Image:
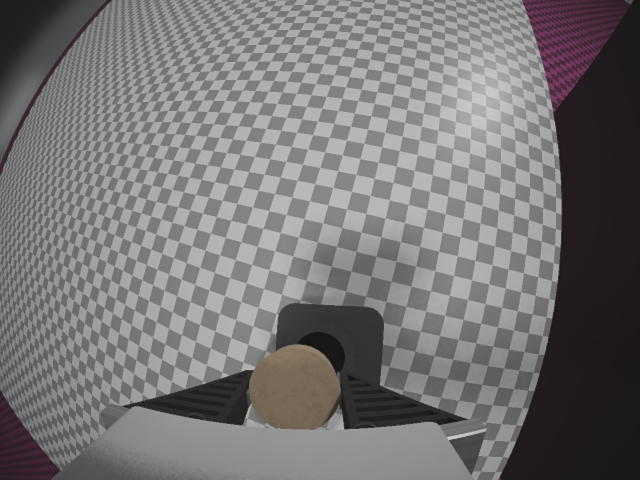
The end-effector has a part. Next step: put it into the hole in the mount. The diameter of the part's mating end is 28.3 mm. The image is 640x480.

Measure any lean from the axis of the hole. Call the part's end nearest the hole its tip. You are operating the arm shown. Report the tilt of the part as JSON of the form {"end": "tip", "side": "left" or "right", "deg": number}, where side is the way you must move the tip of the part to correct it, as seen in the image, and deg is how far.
{"end": "tip", "side": "right", "deg": 8}

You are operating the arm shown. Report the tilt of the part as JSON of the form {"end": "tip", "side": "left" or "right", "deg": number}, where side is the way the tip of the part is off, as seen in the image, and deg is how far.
{"end": "tip", "side": "left", "deg": 8}

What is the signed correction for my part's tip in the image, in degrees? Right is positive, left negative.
8°

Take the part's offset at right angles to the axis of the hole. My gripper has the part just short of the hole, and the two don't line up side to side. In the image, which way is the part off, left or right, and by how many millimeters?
Left, 3 mm
